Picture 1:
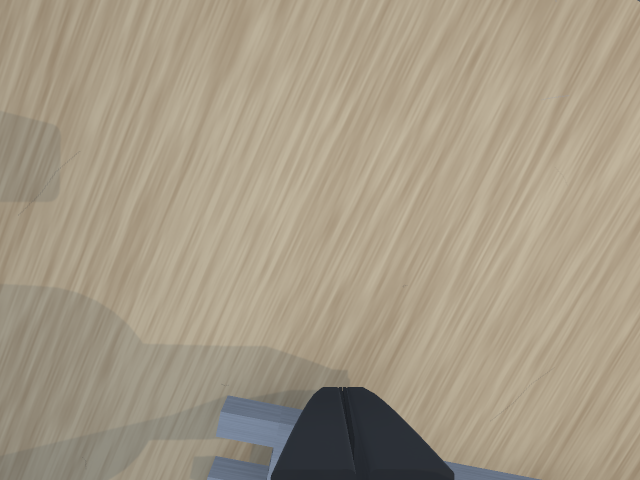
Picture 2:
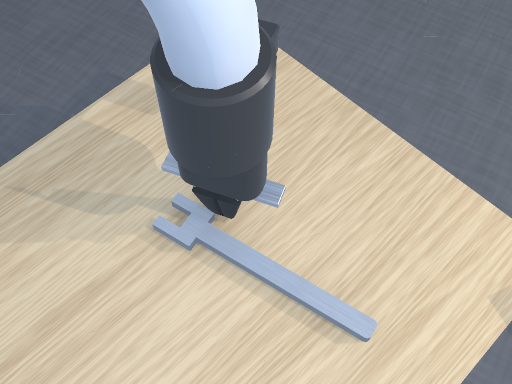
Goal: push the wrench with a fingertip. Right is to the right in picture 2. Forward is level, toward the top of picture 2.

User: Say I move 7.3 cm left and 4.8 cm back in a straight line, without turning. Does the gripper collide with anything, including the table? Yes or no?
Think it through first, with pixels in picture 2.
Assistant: Path of the gripper's tip: (225, 210) to (131, 263)
Height above the table: 0.5 cm to 0.5 cm
After 0.1 cm, a finger hits the wrench at (211, 212).
Answer: Yes
